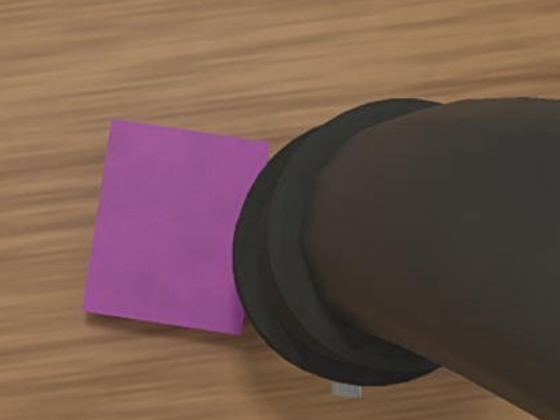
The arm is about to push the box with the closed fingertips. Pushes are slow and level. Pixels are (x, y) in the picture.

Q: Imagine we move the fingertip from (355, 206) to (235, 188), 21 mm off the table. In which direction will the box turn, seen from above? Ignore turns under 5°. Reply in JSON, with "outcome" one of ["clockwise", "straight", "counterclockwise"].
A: {"outcome": "counterclockwise"}
